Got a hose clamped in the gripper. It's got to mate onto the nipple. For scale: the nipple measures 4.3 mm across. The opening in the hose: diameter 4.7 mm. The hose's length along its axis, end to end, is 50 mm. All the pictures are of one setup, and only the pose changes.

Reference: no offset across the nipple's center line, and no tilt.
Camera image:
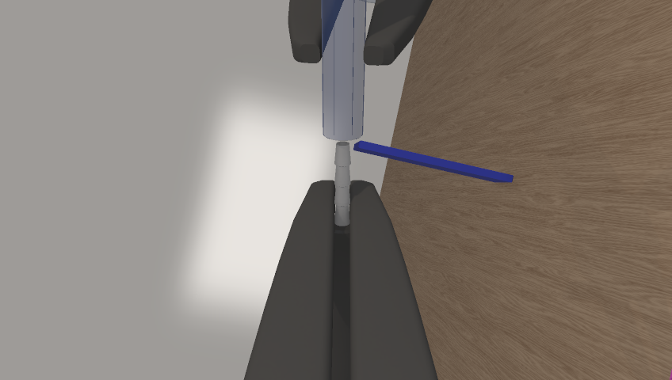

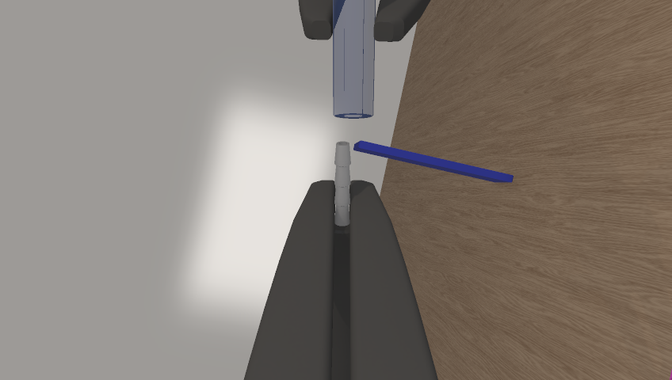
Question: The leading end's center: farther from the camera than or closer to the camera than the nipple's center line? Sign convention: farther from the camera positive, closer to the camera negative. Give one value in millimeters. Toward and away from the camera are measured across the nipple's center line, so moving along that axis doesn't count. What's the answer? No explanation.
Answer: 1.6

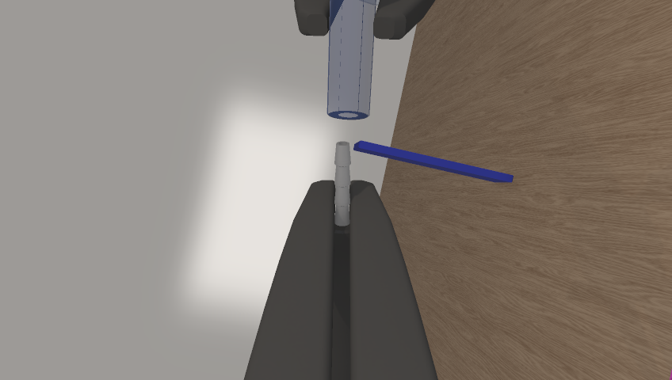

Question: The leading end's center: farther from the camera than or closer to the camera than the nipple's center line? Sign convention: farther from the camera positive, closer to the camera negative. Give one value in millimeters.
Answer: -4.6

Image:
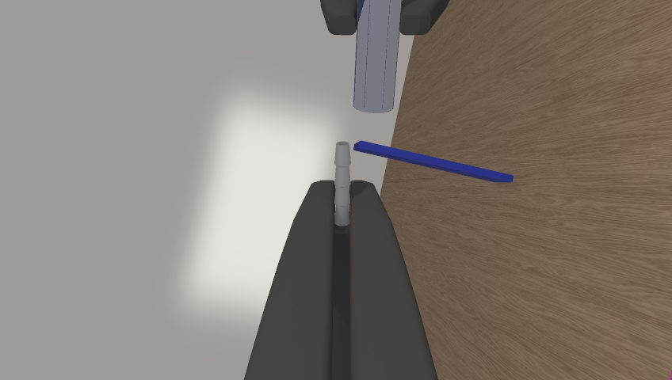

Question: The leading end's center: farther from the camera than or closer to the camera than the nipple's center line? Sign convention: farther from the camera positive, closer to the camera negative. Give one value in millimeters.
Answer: 3.2
